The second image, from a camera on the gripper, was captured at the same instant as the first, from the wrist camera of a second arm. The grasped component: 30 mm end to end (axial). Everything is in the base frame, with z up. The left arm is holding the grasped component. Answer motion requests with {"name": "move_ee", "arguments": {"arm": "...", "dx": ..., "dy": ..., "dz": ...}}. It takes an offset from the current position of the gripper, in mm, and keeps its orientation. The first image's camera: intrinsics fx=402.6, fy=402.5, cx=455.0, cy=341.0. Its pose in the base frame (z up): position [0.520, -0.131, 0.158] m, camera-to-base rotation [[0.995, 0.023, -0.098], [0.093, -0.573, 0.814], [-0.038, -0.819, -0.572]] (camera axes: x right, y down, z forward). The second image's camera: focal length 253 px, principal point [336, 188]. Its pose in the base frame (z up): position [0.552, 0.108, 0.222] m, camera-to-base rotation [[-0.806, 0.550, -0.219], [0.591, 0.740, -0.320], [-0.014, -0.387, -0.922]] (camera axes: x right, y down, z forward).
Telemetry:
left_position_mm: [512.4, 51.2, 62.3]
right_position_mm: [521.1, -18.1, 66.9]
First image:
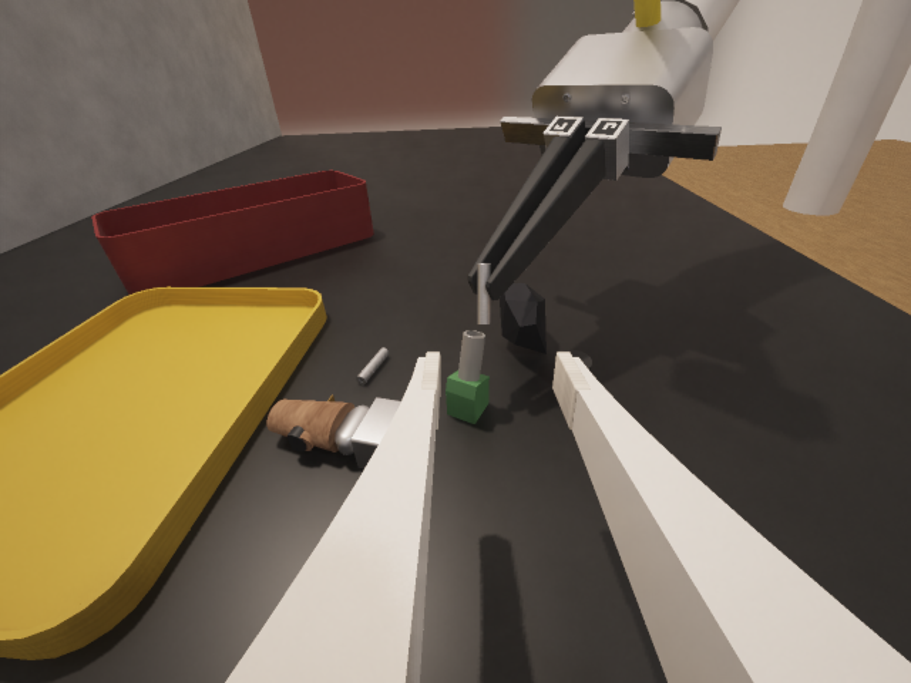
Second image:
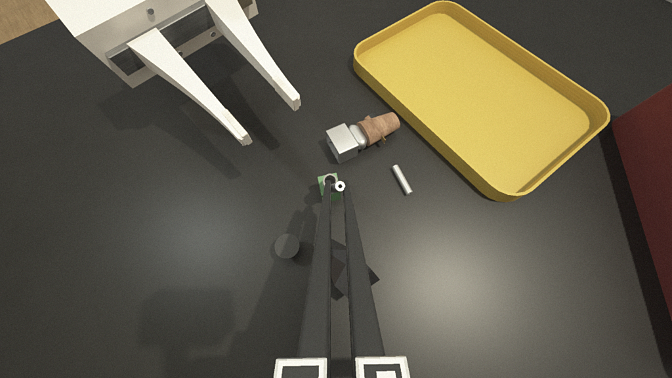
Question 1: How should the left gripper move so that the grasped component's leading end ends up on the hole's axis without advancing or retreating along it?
{"name": "move_ee", "arguments": {"arm": "left", "dx": -4.0, "dy": -5.6, "dz": 2.2}}
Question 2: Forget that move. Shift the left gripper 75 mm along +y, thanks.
{"name": "move_ee", "arguments": {"arm": "left", "dx": 0.0, "dy": 75.0, "dz": 0.0}}
